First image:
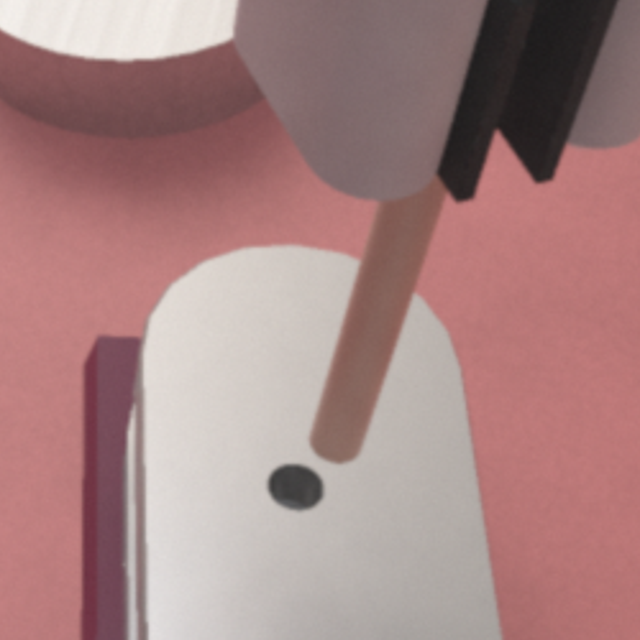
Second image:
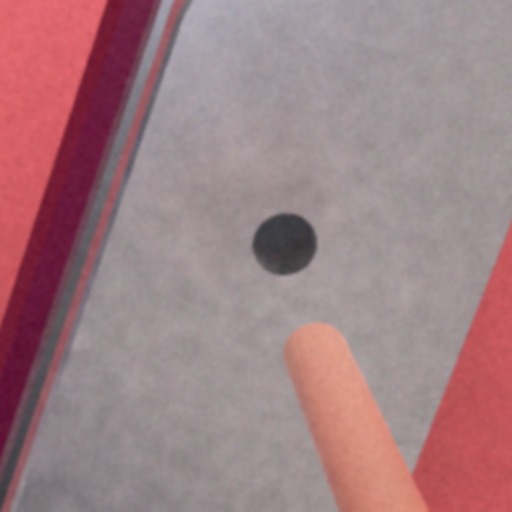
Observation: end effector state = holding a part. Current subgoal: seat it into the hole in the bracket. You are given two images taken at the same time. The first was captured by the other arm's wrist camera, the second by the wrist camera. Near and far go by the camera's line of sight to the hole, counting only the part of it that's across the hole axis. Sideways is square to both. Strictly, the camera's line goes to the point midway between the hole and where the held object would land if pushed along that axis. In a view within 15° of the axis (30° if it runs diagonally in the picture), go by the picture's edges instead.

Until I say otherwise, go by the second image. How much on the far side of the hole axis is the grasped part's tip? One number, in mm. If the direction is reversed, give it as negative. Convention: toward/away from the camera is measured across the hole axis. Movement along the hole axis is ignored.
3
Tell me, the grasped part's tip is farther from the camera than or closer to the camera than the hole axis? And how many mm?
Farther, 3 mm
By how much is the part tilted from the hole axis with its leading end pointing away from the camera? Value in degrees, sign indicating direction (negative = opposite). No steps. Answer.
-1.6
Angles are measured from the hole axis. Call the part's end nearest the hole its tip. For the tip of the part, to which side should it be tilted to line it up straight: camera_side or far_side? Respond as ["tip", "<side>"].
["tip", "far_side"]
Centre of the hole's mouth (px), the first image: [295, 486]
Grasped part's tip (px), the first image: [335, 442]
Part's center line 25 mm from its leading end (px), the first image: [403, 225]
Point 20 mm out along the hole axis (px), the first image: [336, 329]
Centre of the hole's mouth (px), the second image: [284, 244]
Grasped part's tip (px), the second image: [314, 351]
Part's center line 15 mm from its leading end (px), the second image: [371, 485]
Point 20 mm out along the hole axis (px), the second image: [346, 369]
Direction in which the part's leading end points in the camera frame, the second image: [-0.07, -0.21, 0.98]
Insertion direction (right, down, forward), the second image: [-0.07, -0.18, 0.98]
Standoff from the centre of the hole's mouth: 10 mm
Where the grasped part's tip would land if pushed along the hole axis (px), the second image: [286, 289]
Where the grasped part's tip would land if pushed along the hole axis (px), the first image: [313, 519]
